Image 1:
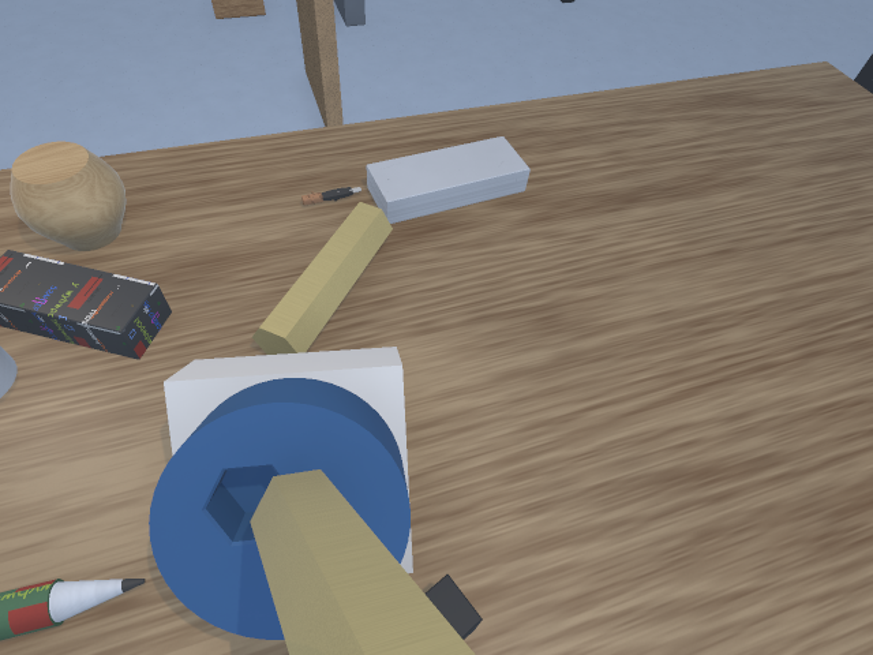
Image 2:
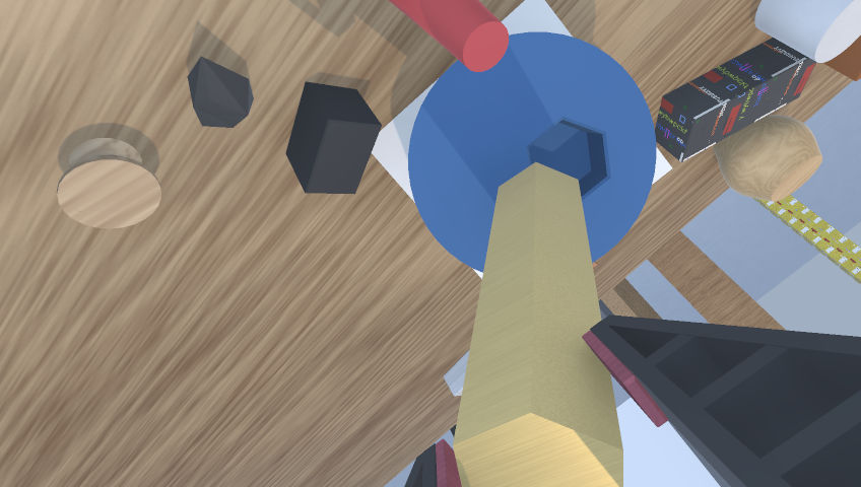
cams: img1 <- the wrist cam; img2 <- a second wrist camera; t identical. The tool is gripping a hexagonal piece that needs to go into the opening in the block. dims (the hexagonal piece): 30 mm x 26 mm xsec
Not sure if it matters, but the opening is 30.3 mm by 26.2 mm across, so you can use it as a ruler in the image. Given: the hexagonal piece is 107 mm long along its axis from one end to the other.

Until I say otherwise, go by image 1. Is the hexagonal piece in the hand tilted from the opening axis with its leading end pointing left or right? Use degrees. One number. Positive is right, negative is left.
-14
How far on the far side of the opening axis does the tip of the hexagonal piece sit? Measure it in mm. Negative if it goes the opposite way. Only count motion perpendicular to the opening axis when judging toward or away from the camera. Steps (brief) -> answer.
Image 1: leading end at (298, 512), opening at (251, 505)
Image 2: leading end at (539, 203), opening at (568, 162)
Let g be the gap along the axis, d the offset away from image 1's camera, and s the offset to the right in image 1
s ≈ 15.5 mm
In image 1 it looks -2.5 mm out along the axis: 0.47 g + 0.88 d - 0.07 s = -2.5
In image 2 it looks -4.0 mm out along the axis: 0.24 g - 0.59 d - 0.77 s = -4.0
Solving: g = 12.6 mm, d = -8.3 mm
Answer: -8.3
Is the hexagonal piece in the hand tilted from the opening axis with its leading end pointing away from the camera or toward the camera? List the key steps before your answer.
Leading end at (298, 512)
50 mm back along its center line: (337, 582)
If it were straight, that would be at (274, 616)
The difference has a component of 40.4 px toward the camera
At about 3.97 px/mm, that's 40.4 / 3.97 = 10.2 mm
Its back end leans asin(10.2 / 50) = 12° that way, so its leading end points away from the camera
Answer: Away
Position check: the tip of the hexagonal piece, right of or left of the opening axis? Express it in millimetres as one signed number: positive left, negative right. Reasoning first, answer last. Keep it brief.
Leading end at (298, 512), opening at (251, 505)
Gap along the axis ≈ 12.4 mm
Pushed straight in, it lands at (302, 495)
Its miss has a component of 46.0 px right
Scale that way ≈ 2.97 px/mm
Offset = 46.0 / 2.97 = 15.5 mm
Answer: -15.5
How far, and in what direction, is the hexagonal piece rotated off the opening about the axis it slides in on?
2 degrees clockwise
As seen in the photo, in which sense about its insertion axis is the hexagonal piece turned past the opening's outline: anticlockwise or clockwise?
clockwise
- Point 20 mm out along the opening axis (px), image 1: (238, 536)
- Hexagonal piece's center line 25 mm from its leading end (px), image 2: (539, 238)
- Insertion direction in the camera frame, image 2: [0.03, -0.23, 0.97]
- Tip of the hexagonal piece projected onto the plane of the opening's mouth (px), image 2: (533, 198)
